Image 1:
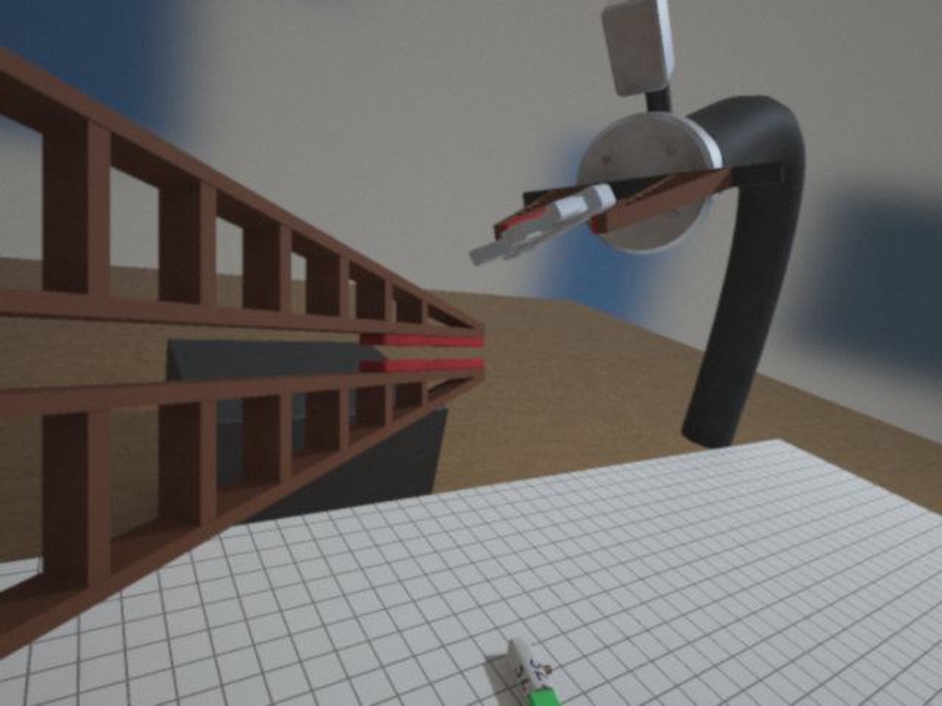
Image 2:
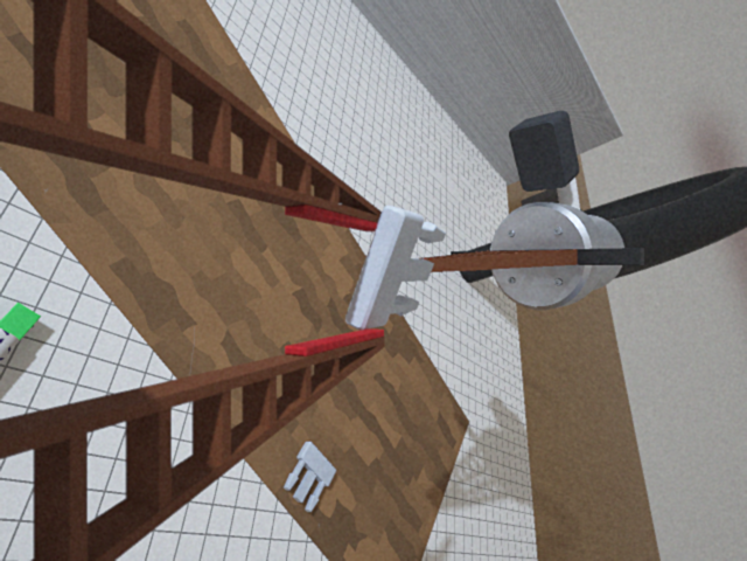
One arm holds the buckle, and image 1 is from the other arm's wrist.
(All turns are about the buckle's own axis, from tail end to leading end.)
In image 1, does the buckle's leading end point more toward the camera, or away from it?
toward
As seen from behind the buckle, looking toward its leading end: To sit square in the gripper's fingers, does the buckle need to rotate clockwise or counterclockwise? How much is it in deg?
counterclockwise, 23°
